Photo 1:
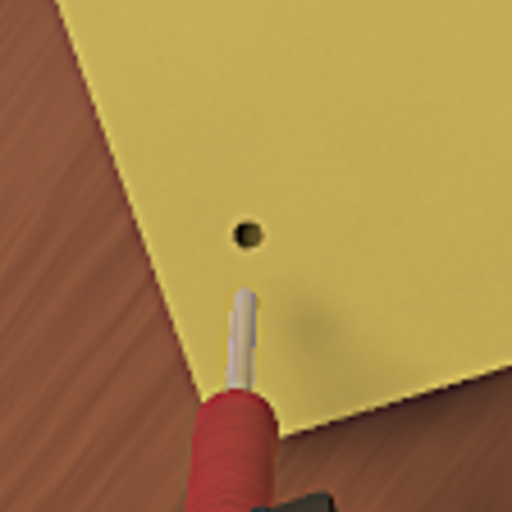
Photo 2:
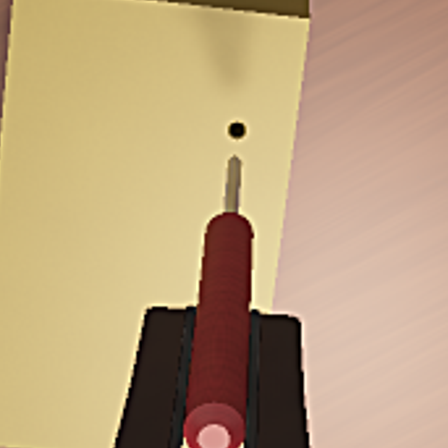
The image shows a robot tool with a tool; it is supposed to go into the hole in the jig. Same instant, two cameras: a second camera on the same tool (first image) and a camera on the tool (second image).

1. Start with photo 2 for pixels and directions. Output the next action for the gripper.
It's lined up and straight, so slide it straight in.
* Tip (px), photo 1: x=246, y=287
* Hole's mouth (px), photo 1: x=248, y=236
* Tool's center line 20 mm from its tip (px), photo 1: x=239, y=383
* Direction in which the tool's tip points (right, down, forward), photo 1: [-0.03, -0.24, 0.97]
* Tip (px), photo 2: x=235, y=156
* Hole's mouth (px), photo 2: x=237, y=130
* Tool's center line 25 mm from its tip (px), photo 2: x=230, y=224
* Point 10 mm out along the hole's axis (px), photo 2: x=235, y=153
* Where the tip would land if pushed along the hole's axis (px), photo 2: x=237, y=129
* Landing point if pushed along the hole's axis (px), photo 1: x=249, y=238
